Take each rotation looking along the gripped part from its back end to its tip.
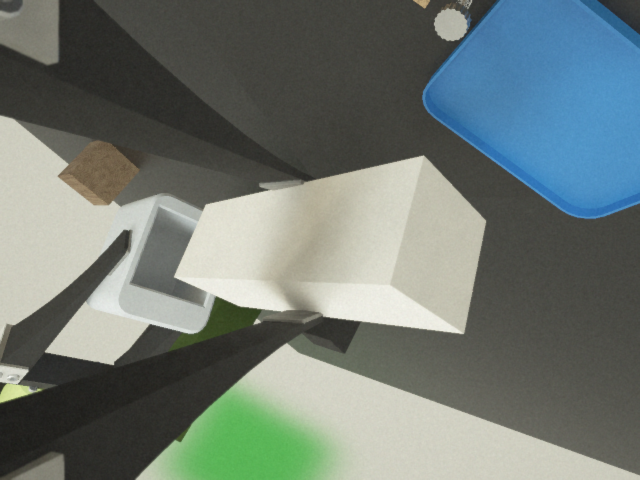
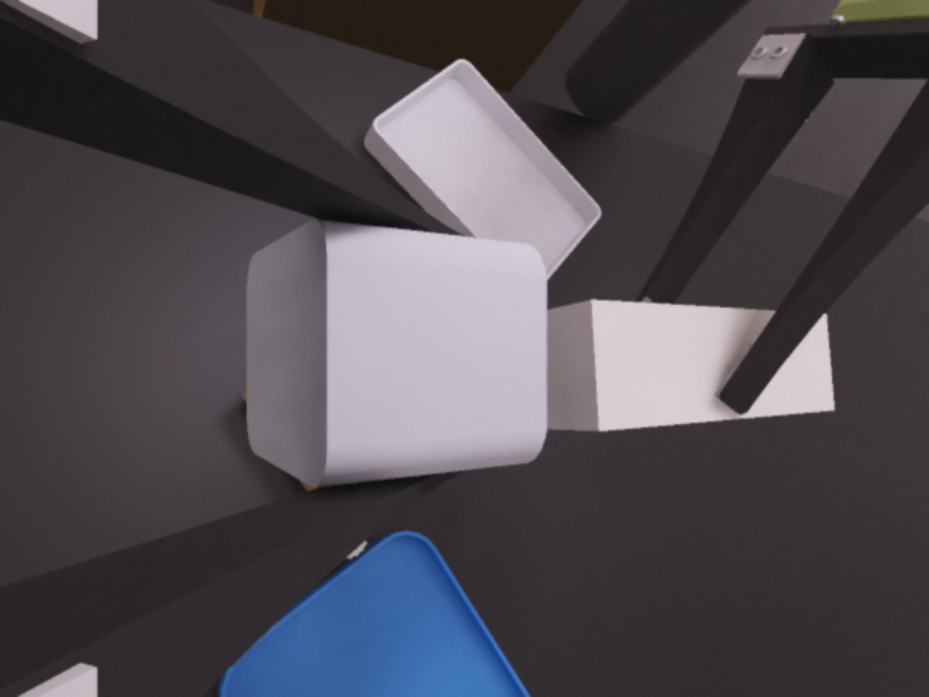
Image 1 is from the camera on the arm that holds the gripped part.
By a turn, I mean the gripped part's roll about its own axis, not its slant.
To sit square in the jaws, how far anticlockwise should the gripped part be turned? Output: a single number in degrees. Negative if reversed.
26.2

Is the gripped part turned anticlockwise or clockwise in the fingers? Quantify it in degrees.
26.2° clockwise
